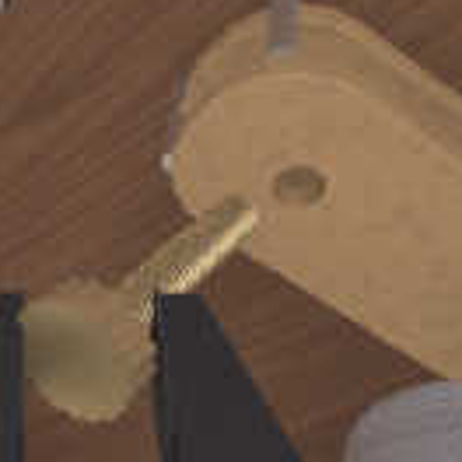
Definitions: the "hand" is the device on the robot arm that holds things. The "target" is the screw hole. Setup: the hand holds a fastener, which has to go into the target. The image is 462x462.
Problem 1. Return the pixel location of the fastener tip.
[239, 213]
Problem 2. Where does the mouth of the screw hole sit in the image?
[298, 186]
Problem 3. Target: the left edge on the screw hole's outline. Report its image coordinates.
[272, 186]
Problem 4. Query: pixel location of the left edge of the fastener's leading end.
[218, 209]
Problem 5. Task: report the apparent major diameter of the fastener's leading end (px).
45 px
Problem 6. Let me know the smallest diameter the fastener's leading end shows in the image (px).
38 px
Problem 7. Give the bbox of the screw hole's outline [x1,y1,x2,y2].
[272, 166, 326, 206]
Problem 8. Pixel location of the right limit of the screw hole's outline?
[326, 187]
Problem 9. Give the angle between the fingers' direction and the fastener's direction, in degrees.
41°
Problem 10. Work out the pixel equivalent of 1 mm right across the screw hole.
6.0
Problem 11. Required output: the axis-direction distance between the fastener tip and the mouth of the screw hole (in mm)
10.3 mm
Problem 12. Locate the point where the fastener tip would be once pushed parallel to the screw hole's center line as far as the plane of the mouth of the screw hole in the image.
[243, 175]
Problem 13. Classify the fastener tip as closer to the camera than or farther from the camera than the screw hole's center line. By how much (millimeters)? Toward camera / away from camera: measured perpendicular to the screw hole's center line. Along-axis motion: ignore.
closer, 2.5 mm
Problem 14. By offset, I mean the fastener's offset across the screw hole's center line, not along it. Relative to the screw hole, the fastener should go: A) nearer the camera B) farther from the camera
B
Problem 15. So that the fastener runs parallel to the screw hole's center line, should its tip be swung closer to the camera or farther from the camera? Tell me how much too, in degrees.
closer, 16°
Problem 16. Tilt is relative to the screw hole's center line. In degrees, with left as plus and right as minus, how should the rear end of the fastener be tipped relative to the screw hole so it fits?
-23°
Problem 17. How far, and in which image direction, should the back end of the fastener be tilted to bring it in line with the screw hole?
23° to the right
